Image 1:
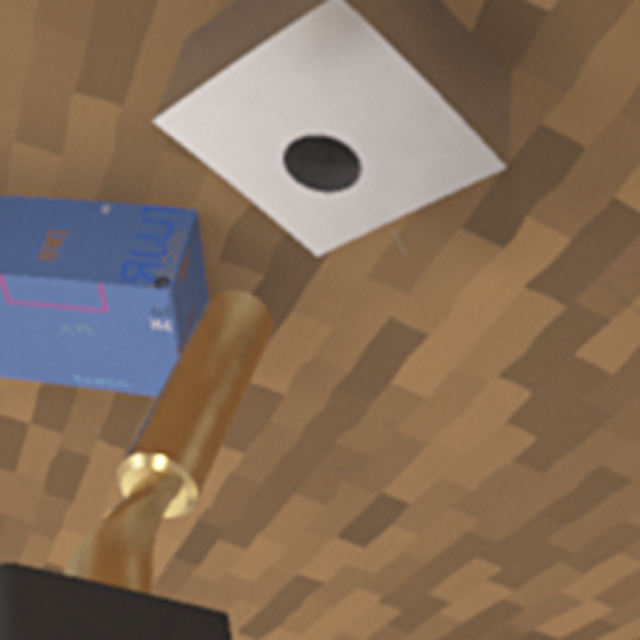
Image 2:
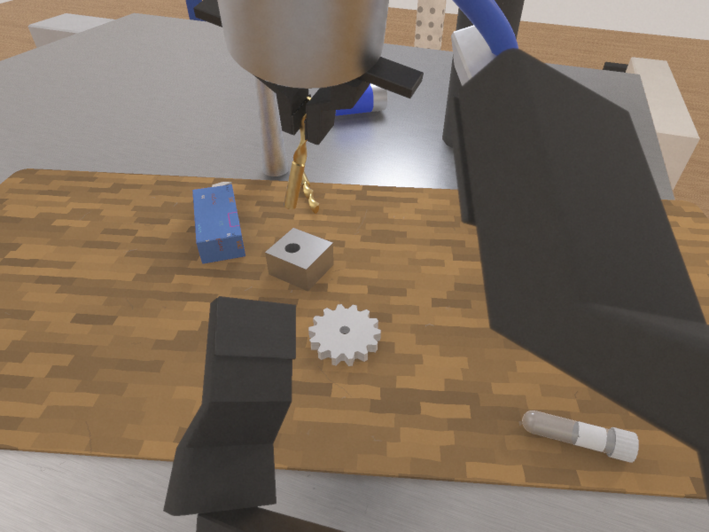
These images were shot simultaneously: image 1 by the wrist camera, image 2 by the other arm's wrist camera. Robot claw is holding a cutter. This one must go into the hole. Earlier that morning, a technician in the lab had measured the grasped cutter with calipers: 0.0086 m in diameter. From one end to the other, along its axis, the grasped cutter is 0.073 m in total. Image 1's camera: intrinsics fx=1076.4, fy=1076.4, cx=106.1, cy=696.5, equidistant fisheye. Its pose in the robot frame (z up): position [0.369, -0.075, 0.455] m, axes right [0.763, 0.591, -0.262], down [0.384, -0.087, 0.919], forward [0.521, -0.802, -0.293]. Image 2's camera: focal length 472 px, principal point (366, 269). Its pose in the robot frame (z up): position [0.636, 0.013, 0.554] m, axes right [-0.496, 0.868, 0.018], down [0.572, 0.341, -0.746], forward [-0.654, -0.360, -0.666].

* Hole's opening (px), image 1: (322, 164)
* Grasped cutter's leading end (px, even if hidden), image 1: (240, 316)
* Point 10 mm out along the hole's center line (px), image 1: (311, 212)
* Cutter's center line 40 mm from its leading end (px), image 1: (129, 542)
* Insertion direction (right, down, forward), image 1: [0.26, -0.92, 0.29]
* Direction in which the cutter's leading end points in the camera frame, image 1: [0.35, -0.77, 0.53]
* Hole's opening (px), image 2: (292, 248)
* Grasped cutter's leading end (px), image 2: (289, 206)
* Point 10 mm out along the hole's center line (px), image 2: (291, 236)
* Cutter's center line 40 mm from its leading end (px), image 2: (301, 151)
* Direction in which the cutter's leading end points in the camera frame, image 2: [-0.27, 0.80, 0.53]
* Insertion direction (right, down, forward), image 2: [-0.02, 0.75, 0.67]
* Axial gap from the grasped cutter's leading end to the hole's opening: 31.2 mm
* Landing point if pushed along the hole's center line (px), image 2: (293, 243)
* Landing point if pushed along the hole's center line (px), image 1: (284, 150)

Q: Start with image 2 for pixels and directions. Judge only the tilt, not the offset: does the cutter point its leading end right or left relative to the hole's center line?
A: Left

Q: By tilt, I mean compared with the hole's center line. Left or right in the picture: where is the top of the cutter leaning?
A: Right

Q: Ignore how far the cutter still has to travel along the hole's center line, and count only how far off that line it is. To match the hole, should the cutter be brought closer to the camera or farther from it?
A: Closer

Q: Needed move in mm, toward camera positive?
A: 5.3 mm

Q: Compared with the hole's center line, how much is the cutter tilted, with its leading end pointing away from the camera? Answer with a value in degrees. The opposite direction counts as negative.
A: -5
